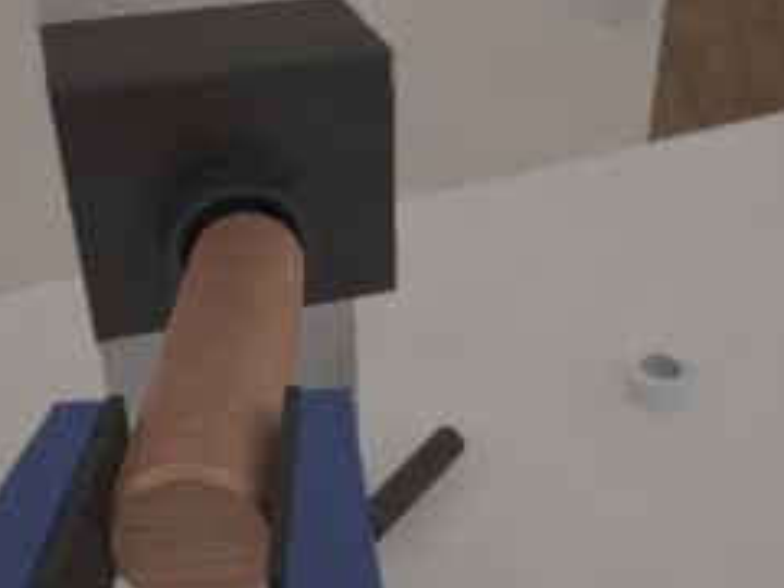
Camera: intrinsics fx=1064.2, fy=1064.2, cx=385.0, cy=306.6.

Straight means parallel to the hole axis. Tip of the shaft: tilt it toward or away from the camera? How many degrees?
Toward, 11°
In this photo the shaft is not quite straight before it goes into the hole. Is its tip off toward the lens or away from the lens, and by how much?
Away from the lens, 11°
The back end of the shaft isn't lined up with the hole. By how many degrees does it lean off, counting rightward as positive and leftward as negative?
-12°
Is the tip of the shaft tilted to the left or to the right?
The tip is tilted to the right.
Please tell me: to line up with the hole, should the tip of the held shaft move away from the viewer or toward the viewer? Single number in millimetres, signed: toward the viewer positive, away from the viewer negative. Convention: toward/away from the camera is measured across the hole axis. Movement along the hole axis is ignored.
-4
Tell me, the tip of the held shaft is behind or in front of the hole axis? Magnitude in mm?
in front, 4 mm
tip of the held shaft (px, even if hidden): (248, 263)
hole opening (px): (242, 254)
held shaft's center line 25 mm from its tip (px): (234, 333)
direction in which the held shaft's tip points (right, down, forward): [-0.04, -0.42, 0.91]
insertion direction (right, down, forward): [-0.29, -0.50, 0.81]
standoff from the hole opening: 11 mm
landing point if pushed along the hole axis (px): (236, 232)
